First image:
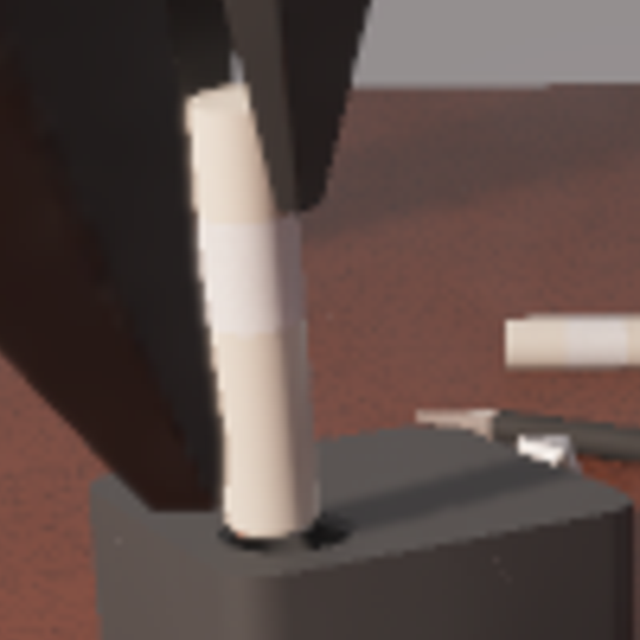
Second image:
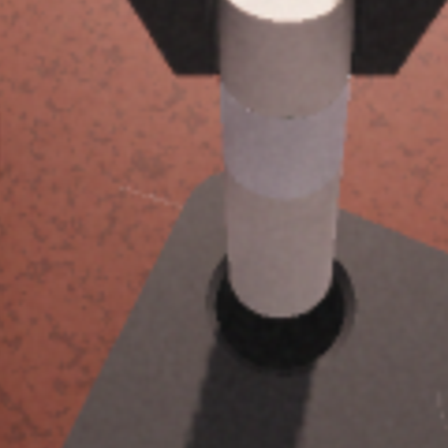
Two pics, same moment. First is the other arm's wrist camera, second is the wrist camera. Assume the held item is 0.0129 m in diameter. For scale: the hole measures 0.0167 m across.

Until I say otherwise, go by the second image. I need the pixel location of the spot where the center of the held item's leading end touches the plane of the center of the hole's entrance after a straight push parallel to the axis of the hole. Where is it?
x=278, y=281

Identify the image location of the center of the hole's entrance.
x=281, y=303

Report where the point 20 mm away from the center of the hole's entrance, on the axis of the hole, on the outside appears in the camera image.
x=296, y=249

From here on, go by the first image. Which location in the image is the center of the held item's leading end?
x=273, y=519

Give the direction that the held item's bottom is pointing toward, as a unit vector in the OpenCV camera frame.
[0.01, 0.91, 0.41]

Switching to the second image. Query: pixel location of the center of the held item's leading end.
x=280, y=275

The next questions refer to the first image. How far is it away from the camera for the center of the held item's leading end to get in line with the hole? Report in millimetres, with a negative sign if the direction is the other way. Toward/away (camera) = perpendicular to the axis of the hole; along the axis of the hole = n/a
2

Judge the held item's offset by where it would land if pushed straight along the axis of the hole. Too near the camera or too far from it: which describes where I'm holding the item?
Too near the camera.

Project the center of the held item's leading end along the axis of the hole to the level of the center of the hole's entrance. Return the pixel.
x=274, y=537

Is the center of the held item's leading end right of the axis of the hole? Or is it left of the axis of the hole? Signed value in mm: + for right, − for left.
-2

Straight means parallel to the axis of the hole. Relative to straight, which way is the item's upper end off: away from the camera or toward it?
Its upper end is off toward the camera.

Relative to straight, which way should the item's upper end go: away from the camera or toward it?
Its upper end should go away from the camera.

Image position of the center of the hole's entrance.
x=287, y=531

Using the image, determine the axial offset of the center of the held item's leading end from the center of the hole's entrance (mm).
2

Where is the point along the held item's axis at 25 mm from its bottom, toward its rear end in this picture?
x=258, y=348
